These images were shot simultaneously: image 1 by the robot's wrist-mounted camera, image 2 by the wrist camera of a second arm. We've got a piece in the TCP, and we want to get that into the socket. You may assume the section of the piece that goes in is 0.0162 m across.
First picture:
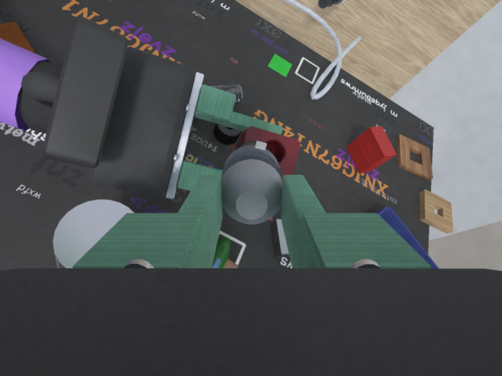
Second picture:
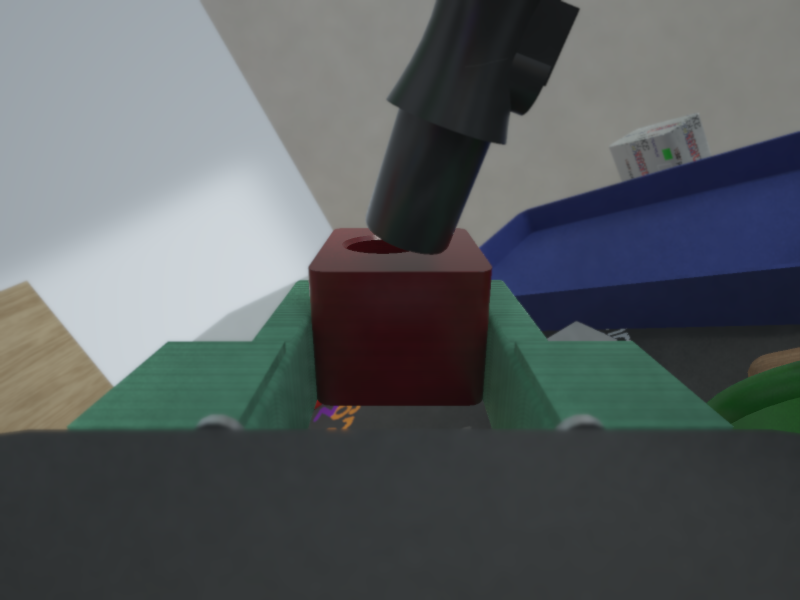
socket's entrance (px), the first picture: [273, 152]
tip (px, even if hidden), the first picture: [251, 152]
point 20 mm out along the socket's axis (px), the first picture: [282, 150]
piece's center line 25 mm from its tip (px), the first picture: [251, 161]
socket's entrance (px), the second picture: [384, 243]
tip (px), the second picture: [406, 234]
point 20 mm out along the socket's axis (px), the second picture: [382, 149]
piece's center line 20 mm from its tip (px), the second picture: [445, 125]
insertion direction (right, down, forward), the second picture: [0.00, 0.94, 0.34]
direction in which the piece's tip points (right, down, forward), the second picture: [-0.32, 0.83, 0.46]
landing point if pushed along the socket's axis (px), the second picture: [405, 263]
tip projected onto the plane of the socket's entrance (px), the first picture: [249, 152]

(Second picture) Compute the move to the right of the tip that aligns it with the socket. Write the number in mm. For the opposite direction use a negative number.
-4.5

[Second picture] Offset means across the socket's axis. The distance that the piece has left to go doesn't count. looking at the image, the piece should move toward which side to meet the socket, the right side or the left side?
the left side

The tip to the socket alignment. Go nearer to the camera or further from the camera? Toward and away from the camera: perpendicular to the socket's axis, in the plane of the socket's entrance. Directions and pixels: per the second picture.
further

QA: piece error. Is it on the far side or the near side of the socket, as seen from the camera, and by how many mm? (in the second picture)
Near side, 16.4 mm

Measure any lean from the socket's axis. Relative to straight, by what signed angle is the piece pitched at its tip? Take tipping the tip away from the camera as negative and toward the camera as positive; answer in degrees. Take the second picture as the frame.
-9°

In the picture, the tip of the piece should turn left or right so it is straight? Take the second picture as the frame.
right

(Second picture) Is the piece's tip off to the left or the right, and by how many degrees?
The left, 18°
